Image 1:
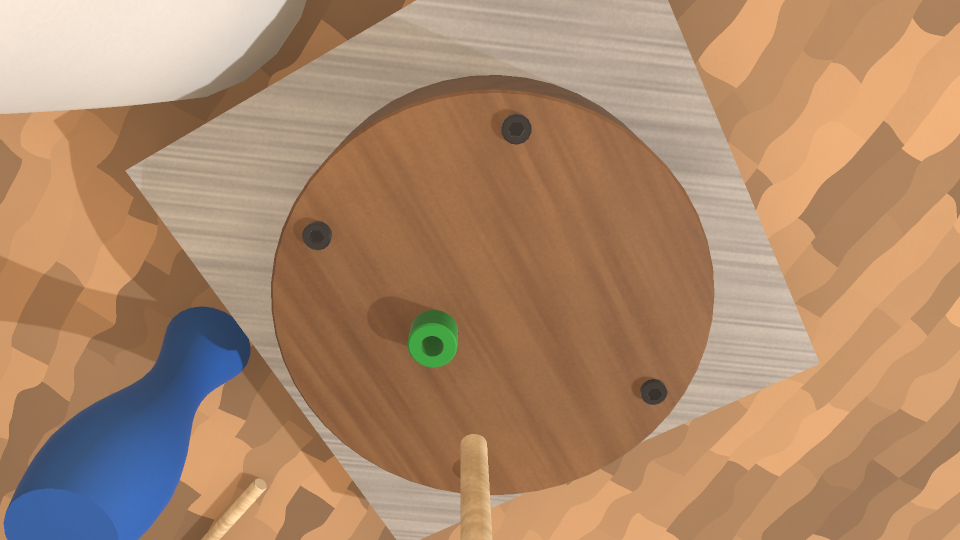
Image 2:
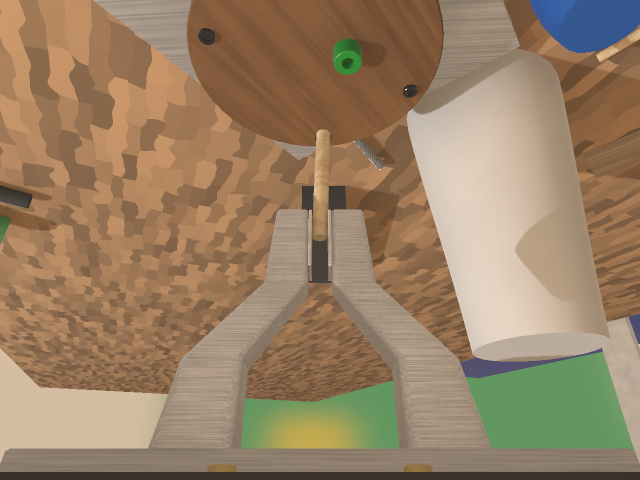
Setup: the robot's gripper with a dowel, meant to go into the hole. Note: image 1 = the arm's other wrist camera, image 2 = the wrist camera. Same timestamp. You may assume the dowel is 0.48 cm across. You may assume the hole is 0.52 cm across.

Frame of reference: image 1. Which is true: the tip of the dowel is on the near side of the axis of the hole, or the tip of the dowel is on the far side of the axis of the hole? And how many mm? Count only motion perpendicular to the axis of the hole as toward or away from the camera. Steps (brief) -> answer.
Image 1: tip at (473, 444), hole at (432, 346)
Image 2: tip at (323, 133), hole at (348, 63)
Let g be the gap along the axis, d the offset away from image 1's camera, and s the offset to the right in image 1
s ≈ 9.7 mm
In image 1 it looks 16.3 mm out along the axis: 0.46 g + 0.88 d - 0.06 s = 16.3
In image 2 it looks 21.9 mm out along the axis: 0.63 g - 0.78 d - 0.02 s = 21.9
Solving: g = 35.7 mm, d = 0.5 mm
Final answer: 0.5 mm to the far side
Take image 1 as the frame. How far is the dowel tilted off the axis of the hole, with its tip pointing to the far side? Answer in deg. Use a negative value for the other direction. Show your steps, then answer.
Tip at (473, 444)
20 mm back along its center line: (475, 523)
If it were straight, that would be at (472, 521)
The difference has a component of 2.0 px to the far side
At about 5.28 px/mm, that's 2.0 / 5.28 = 0.4 mm
Its tail end leans asin(0.4 / 20) = 1° that way, so its tip points to the near side
Final answer: -1
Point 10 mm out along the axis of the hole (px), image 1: (429, 368)
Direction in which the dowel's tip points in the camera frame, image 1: [-0.03, -0.38, 0.92]
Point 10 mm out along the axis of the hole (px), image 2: (348, 81)
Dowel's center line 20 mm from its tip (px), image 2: (321, 179)
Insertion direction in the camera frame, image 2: [0.00, -0.88, 0.47]
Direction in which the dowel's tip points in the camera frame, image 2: [0.03, -0.88, 0.48]
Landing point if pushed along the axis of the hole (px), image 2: (323, 64)
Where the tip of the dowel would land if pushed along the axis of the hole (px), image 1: (475, 351)
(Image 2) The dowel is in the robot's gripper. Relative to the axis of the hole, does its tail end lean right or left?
Left
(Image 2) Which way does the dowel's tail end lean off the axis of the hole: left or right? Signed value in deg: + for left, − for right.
2
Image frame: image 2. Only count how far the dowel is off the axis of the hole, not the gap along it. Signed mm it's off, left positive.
9.8 mm
